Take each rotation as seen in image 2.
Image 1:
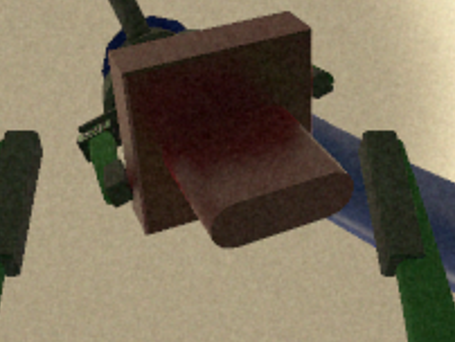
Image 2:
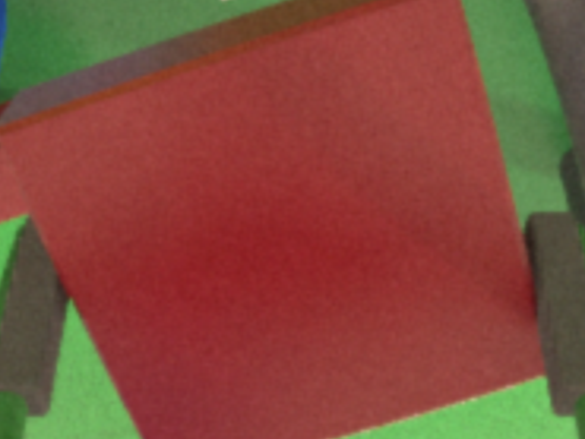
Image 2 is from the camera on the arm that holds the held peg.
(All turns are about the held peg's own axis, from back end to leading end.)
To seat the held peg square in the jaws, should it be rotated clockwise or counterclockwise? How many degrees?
18° clockwise
